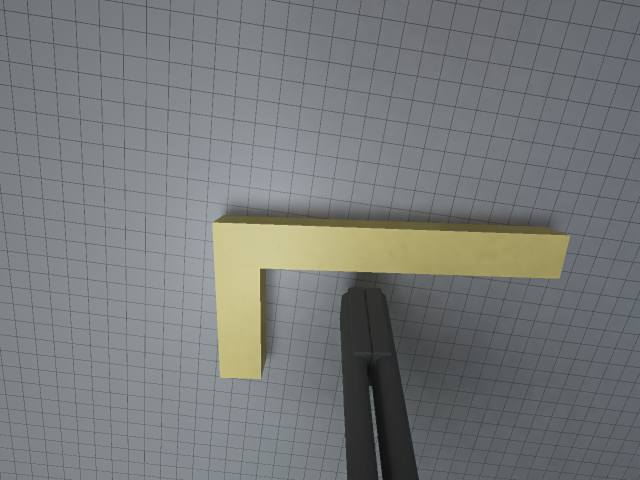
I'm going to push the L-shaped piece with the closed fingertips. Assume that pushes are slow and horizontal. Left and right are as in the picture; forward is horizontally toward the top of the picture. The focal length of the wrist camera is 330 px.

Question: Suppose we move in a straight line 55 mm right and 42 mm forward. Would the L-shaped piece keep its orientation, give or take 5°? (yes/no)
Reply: no
